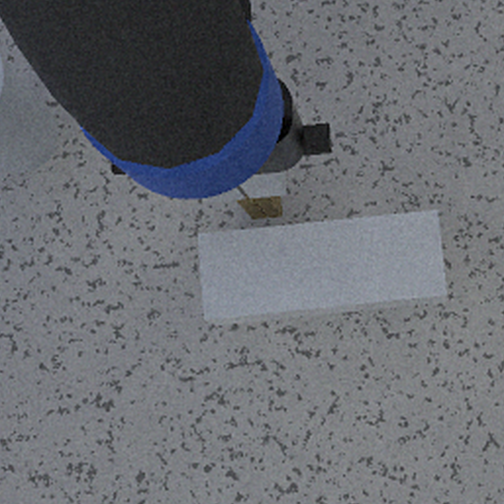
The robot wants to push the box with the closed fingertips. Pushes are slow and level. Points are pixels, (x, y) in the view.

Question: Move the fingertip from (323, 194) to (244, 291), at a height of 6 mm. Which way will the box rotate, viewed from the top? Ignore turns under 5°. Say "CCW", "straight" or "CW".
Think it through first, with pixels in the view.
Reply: In the view, it goes mostly down.
The center of mass is at (325, 269).
The push's line passes left of the center of mass.
Pushing down, left of the center of mass, turns it counterclockwise.
Answer: CCW
